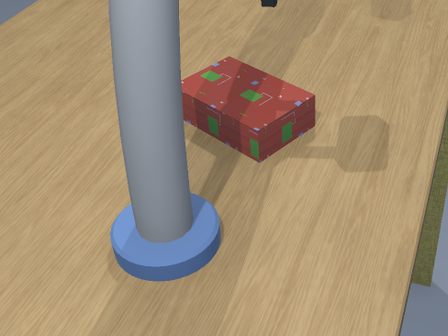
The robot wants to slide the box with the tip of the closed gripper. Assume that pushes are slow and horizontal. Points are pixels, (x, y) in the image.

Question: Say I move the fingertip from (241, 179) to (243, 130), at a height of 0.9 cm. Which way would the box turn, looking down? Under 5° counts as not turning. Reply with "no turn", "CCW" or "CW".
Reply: CCW
